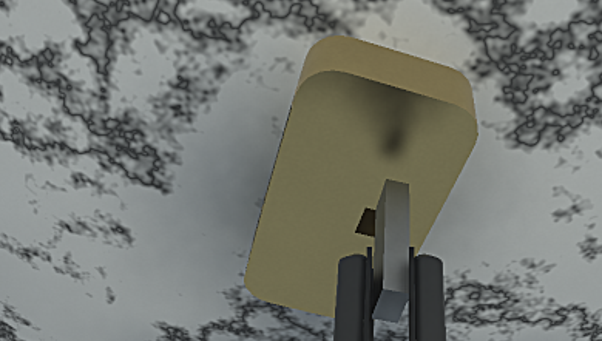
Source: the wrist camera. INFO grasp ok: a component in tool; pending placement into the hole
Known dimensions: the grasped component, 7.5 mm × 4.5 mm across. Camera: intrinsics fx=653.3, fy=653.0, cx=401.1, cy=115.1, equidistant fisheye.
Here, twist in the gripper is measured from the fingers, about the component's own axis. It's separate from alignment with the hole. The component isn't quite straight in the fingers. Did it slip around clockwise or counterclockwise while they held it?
It slipped around clockwise, 16 degrees.
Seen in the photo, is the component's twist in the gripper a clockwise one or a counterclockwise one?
It's a clockwise twist.
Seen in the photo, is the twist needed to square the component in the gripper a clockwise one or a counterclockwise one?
It's a counterclockwise twist.
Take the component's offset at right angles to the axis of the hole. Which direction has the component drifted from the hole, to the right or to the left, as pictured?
It has drifted to the right.
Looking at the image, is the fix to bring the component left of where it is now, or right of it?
The fix is to bring it left.
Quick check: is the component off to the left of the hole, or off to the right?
It's off to the right.
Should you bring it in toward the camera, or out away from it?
Out away from it
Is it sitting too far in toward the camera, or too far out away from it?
Too far in toward the camera
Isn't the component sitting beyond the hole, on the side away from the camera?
No
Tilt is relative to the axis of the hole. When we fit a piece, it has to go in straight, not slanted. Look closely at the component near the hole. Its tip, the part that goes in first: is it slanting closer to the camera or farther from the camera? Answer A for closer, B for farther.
B
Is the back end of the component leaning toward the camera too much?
Yes
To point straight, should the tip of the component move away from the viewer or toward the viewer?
toward
